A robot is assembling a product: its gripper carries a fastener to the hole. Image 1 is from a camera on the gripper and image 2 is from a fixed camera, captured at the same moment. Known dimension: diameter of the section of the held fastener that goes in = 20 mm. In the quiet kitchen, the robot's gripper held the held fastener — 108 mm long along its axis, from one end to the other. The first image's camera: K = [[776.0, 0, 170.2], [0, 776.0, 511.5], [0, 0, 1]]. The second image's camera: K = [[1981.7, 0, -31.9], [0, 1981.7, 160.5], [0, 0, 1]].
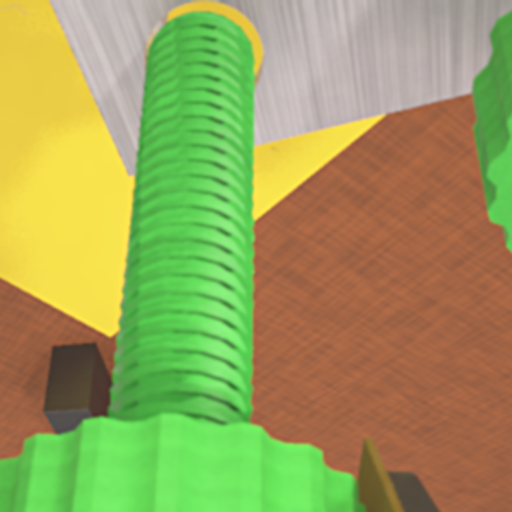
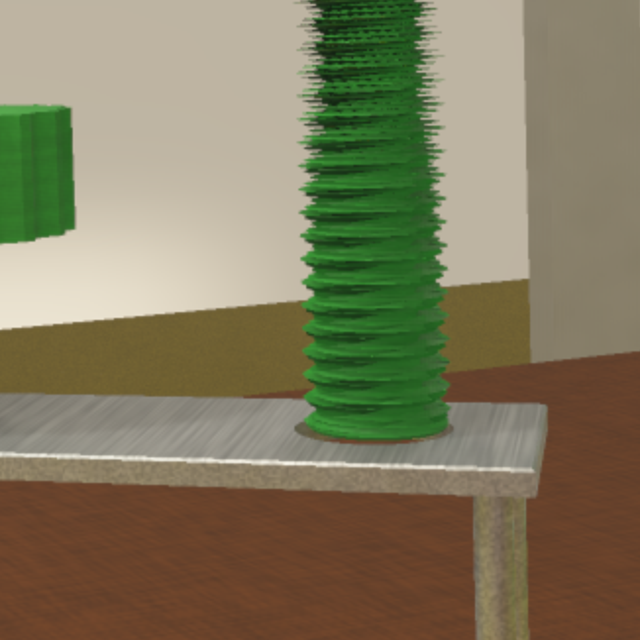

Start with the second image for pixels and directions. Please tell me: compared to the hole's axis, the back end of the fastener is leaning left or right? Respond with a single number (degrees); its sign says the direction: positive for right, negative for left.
0
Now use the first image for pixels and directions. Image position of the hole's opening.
(203, 62)
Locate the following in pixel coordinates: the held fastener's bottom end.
(200, 63)
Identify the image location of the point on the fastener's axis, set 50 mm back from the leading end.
(188, 275)
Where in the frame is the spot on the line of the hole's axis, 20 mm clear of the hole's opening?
(200, 138)
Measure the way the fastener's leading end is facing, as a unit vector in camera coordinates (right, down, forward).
[0.05, -0.90, 0.44]
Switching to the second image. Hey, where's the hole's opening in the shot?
(373, 428)
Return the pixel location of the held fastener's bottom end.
(377, 427)
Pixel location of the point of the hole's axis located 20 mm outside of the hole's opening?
(369, 283)
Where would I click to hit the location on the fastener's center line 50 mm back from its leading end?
(369, 61)
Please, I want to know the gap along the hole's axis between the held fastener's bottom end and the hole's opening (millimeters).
0.2 mm
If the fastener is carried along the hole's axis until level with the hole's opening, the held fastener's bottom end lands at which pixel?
(377, 428)
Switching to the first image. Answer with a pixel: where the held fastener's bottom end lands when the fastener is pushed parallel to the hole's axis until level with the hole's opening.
(200, 62)
